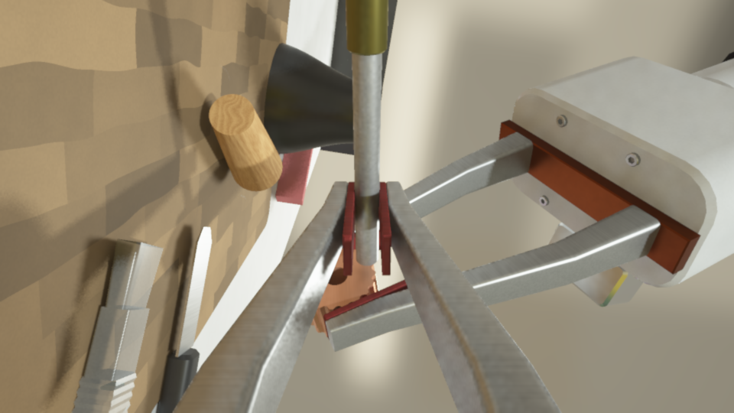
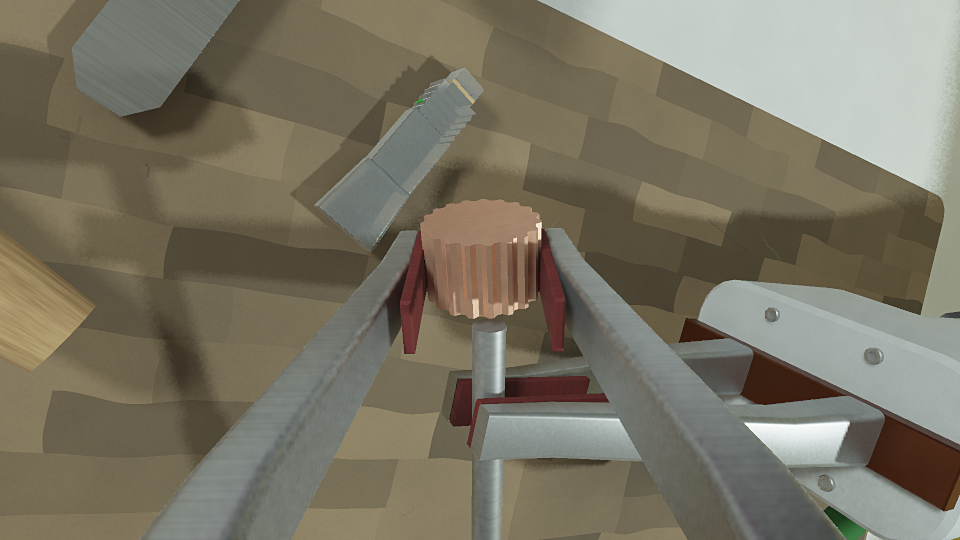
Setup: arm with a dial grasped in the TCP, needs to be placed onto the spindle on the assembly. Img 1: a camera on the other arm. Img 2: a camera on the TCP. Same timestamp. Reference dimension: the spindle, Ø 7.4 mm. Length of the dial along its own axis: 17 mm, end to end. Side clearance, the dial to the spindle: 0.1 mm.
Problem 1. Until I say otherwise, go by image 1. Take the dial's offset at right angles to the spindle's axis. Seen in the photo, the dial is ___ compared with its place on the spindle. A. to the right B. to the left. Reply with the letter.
B
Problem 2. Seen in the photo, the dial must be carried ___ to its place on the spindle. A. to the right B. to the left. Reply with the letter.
A
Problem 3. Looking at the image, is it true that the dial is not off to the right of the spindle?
Yes
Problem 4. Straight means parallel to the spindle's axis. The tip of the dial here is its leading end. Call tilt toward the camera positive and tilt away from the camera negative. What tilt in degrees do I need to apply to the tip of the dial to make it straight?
-6°
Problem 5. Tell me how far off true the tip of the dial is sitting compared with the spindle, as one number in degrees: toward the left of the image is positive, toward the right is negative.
7°
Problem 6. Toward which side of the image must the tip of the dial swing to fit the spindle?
Right
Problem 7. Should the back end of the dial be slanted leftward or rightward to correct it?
It should be slanted leftward.
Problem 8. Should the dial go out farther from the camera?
Yes
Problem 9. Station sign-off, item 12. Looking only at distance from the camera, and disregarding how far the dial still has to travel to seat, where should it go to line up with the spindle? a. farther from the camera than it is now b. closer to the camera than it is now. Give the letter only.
a
